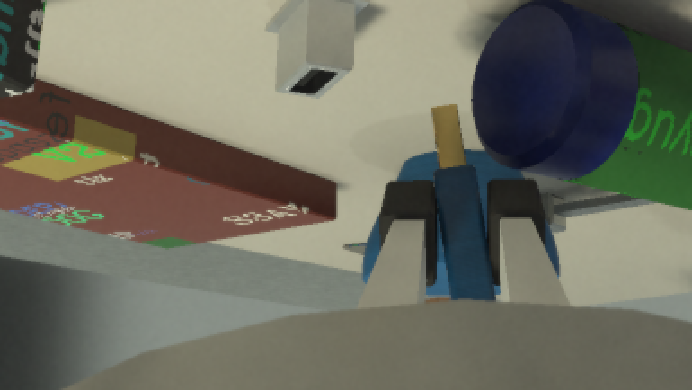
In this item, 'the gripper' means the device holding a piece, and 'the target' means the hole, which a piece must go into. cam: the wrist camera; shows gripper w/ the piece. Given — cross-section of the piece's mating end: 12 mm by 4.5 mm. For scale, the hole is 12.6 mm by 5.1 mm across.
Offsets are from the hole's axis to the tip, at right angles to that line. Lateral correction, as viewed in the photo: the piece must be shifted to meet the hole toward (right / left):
Left
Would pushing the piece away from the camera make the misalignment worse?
No
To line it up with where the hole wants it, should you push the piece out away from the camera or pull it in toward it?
Push out
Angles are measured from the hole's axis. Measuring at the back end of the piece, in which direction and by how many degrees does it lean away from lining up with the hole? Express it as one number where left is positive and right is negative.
-7.7°
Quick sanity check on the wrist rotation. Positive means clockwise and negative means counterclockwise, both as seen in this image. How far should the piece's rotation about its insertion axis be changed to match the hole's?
29.0°
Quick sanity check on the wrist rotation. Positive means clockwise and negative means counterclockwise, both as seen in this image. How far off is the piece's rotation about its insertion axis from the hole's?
-29.0°
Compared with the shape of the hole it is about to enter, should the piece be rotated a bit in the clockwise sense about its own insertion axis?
Yes
